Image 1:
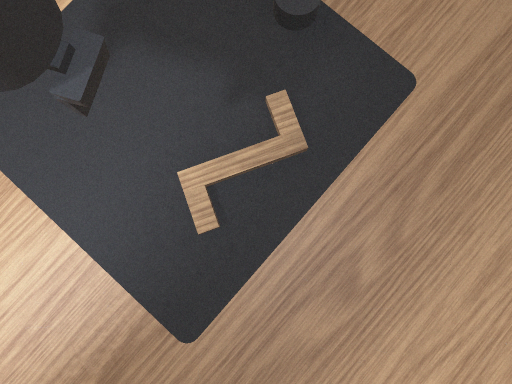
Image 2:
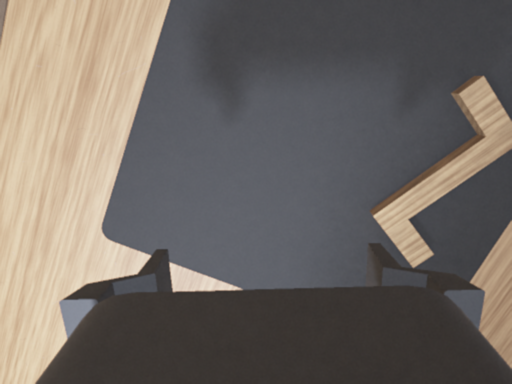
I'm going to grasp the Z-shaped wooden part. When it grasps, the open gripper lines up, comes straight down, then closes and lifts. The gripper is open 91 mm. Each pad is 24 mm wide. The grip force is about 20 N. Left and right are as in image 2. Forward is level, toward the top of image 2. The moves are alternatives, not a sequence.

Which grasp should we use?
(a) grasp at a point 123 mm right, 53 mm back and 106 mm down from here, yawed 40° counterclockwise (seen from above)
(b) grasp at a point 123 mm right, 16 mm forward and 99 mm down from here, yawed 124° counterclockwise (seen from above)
(a)

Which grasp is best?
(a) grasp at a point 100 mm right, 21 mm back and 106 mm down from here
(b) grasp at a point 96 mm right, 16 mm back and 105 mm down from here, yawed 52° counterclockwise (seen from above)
(a)

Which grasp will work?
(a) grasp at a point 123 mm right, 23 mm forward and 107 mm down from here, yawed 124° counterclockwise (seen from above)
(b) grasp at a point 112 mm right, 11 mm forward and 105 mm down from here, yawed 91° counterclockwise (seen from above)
(a)

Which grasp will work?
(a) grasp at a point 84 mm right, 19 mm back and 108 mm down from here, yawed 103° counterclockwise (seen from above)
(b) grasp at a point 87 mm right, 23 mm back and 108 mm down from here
(b)

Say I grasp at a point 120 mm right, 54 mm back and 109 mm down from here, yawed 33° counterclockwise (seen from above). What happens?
It's held firmly, and lifts cleanly.

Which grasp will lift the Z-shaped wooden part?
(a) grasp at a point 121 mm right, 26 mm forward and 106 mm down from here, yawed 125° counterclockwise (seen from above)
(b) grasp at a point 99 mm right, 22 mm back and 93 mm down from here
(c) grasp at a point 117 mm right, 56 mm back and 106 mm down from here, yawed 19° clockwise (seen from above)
(a)

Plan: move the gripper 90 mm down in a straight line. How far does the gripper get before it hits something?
All the way

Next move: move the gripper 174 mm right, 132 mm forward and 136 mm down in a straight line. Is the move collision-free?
No.
